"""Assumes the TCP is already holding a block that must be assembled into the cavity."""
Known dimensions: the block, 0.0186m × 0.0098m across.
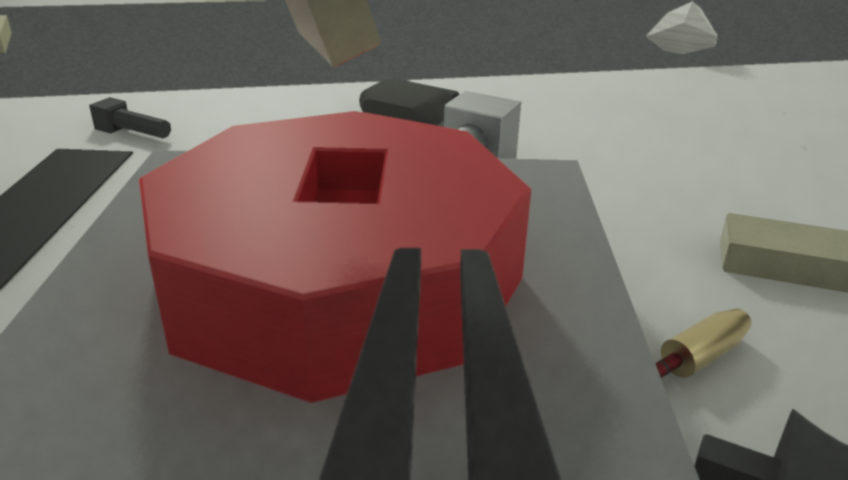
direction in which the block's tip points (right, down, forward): [0.25, 0.70, 0.66]
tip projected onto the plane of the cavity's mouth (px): (344, 164)
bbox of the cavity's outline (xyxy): [295, 148, 385, 202]
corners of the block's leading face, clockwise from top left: (303, 35), (342, 16), (377, 46), (335, 66)
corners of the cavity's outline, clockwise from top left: (315, 148), (385, 149), (376, 202), (295, 200)
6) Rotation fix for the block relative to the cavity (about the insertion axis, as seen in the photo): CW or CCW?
CW
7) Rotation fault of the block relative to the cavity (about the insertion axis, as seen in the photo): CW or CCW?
CCW
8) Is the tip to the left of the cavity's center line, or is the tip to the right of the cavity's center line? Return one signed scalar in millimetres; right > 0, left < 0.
0
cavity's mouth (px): (343, 173)
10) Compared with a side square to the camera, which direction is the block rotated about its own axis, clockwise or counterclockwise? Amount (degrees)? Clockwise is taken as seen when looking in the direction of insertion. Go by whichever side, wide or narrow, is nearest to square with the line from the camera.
counterclockwise, 13 degrees
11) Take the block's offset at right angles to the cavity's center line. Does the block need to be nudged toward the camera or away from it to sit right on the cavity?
Toward it
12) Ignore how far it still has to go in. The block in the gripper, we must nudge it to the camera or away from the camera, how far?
To the camera, 4 mm.
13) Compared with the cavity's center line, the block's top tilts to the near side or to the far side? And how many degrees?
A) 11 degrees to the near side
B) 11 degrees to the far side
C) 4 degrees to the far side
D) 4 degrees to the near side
A
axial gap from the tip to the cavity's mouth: 26 mm
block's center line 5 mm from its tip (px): (330, 16)
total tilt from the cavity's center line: 20 degrees
